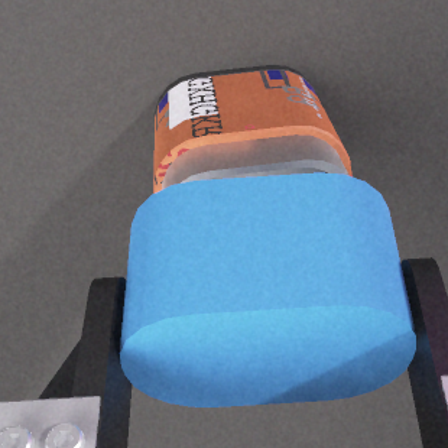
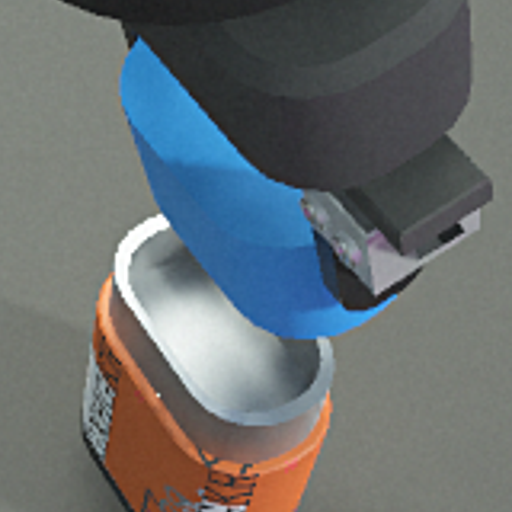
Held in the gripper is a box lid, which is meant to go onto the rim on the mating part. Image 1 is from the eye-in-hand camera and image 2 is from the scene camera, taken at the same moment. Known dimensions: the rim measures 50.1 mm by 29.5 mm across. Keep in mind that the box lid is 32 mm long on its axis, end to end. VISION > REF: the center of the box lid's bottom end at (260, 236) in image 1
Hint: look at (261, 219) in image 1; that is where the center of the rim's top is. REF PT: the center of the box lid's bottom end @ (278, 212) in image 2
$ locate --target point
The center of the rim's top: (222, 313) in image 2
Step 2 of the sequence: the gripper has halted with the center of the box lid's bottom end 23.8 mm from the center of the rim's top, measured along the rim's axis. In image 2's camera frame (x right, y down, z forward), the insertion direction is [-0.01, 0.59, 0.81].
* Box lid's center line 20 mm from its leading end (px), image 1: (265, 311)
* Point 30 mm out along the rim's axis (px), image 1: (277, 288)
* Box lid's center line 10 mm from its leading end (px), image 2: (271, 183)
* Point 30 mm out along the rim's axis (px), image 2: (245, 223)
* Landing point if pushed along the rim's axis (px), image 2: (258, 284)
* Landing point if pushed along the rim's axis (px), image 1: (249, 185)
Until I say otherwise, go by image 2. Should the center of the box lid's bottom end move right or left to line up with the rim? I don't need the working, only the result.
Left
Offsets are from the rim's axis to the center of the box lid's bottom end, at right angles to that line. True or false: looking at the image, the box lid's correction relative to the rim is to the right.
False
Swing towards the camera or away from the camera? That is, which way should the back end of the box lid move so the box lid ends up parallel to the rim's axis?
Away
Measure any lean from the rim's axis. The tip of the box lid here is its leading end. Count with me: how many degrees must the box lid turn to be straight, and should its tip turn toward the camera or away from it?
7.8 degrees, toward the camera.
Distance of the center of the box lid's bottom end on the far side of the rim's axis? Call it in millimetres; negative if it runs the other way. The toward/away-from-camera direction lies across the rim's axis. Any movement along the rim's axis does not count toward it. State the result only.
8.7
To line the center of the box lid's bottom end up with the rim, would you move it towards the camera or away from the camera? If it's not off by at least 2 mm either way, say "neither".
Towards
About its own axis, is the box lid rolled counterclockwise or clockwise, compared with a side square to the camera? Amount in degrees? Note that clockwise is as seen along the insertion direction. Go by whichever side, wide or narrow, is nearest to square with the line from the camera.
23.5° counterclockwise
